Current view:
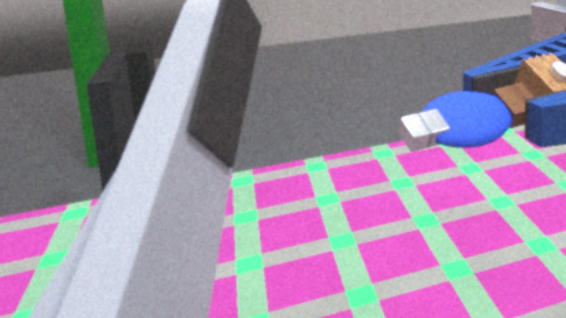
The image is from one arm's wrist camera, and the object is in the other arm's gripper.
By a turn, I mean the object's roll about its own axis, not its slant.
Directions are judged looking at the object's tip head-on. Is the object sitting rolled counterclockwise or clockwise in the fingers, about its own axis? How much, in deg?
clockwise, 25°
